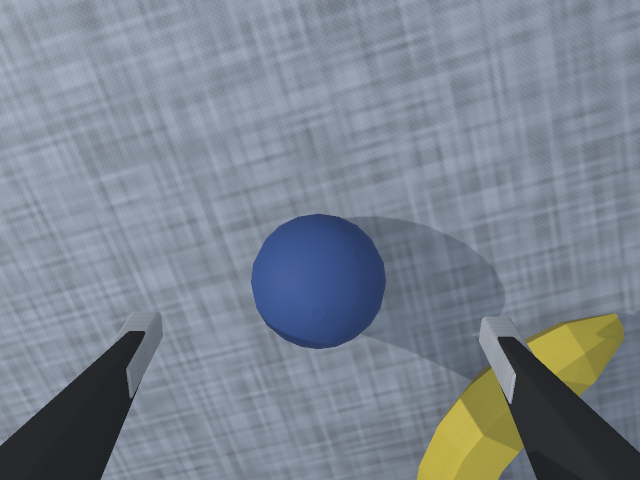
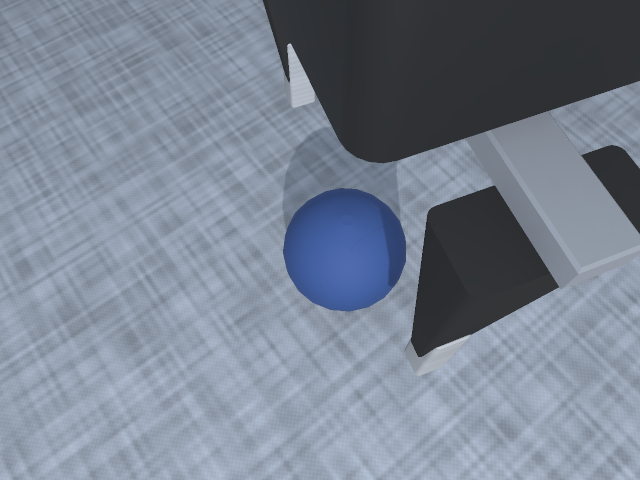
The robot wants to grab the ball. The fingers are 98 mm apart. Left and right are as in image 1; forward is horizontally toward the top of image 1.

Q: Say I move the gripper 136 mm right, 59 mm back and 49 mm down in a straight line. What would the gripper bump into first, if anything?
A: The ball
